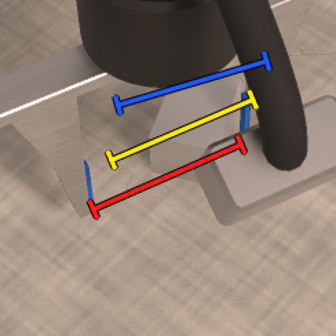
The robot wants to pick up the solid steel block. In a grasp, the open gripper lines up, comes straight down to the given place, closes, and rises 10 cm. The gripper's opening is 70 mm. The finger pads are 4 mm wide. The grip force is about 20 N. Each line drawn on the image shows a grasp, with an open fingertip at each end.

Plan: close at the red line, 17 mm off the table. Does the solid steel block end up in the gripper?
No
